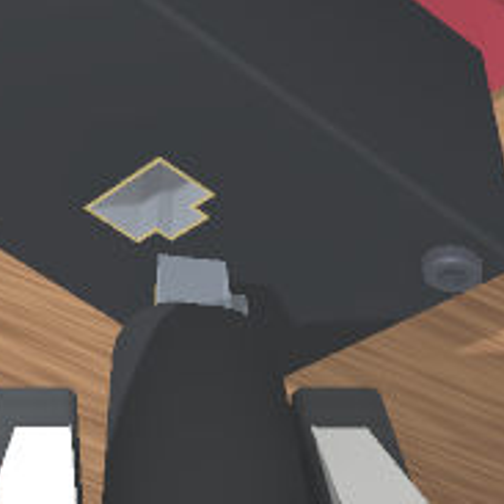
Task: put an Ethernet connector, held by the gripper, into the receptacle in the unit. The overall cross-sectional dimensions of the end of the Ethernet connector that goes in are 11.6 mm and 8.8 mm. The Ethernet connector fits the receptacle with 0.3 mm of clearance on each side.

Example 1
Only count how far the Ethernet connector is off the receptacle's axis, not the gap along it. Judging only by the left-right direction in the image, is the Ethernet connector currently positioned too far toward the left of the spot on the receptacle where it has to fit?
No
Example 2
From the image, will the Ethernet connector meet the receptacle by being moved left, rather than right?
Yes
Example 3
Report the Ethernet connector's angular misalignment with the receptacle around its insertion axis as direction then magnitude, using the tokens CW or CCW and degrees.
CCW 38.0
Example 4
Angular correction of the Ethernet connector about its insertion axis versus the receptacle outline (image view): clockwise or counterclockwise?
clockwise
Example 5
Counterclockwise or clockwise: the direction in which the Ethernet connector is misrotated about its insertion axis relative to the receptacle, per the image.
counterclockwise
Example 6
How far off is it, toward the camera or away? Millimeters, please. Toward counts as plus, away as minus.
+1.8 mm
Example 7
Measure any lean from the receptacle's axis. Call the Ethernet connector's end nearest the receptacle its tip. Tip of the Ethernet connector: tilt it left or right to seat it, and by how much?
Right by 2.9°
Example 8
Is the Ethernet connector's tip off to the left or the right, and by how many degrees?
The left, 2.9°
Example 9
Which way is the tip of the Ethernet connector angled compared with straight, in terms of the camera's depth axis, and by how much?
Away from the camera, 28.3°
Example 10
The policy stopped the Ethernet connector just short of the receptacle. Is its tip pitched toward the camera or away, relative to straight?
Its tip is pitched away from the camera.
